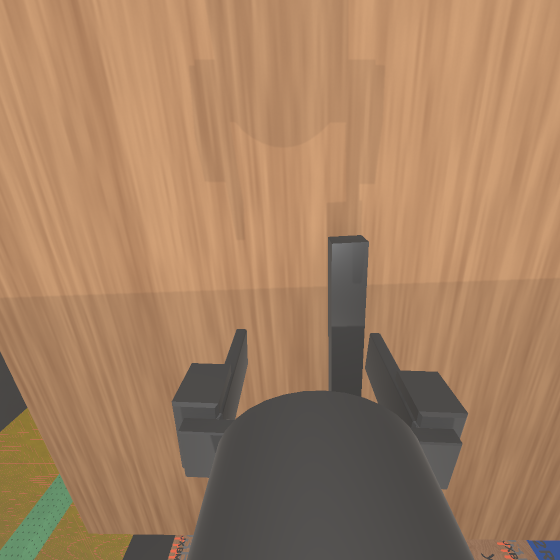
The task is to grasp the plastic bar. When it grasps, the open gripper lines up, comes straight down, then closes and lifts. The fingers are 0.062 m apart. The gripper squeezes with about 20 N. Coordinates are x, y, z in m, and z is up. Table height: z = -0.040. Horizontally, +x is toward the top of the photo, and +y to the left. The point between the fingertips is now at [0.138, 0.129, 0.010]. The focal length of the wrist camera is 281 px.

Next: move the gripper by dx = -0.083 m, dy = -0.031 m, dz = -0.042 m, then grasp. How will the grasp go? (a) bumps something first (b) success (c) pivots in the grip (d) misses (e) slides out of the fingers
b

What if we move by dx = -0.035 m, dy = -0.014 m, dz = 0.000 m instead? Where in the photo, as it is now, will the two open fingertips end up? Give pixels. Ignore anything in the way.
[275, 399] and [385, 403]

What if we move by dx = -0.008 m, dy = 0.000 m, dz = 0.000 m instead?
[248, 359] and [364, 363]

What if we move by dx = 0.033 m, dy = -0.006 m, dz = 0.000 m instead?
[256, 288] and [386, 292]
